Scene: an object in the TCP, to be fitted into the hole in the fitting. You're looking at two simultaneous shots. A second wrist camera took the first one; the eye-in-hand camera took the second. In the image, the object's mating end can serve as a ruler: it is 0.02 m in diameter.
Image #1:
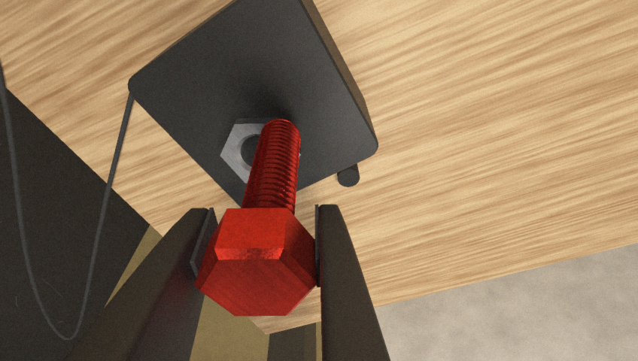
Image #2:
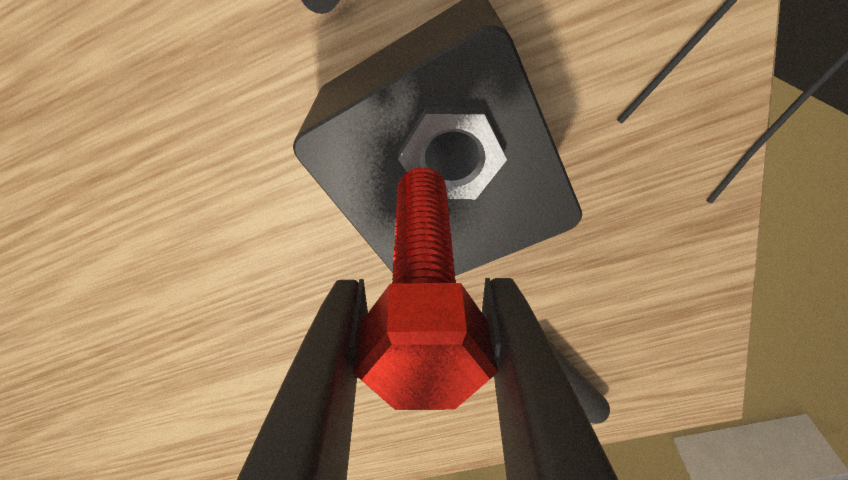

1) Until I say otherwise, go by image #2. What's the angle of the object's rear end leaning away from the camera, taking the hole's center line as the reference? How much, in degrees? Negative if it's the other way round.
0

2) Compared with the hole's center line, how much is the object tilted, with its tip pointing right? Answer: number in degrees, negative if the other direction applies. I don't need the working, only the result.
0

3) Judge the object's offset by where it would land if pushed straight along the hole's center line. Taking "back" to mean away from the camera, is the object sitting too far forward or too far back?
too far back

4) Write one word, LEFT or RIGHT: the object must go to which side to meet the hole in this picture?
RIGHT

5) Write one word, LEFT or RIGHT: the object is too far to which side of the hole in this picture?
LEFT
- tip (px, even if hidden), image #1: x=280, y=135
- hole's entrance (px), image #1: x=260, y=155
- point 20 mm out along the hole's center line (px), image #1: x=255, y=178
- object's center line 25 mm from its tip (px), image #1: x=276, y=163
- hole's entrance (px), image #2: x=452, y=159
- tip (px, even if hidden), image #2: x=422, y=187
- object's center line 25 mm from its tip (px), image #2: x=422, y=224
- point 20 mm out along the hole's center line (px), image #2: x=455, y=187
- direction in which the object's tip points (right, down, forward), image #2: [-0.01, -0.62, 0.78]
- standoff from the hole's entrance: 1.1 mm
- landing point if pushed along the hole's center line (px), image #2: x=422, y=186
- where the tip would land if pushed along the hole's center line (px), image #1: x=281, y=134
